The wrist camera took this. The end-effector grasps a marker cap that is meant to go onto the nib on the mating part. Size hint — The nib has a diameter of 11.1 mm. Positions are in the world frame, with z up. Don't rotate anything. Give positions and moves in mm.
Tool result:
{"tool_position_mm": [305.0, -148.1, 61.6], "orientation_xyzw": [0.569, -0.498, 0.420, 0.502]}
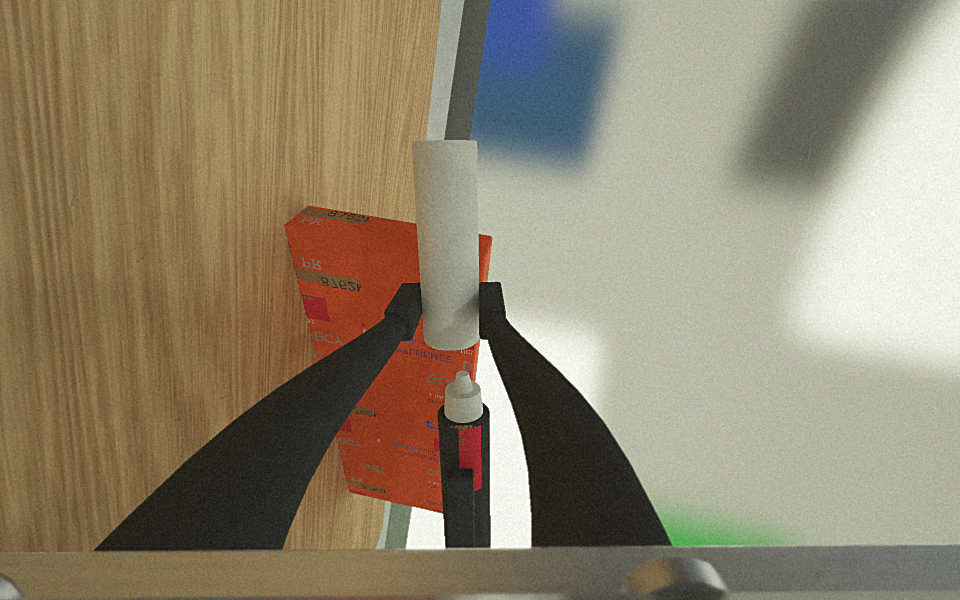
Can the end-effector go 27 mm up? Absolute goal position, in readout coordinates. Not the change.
[305.0, -148.1, 88.6]
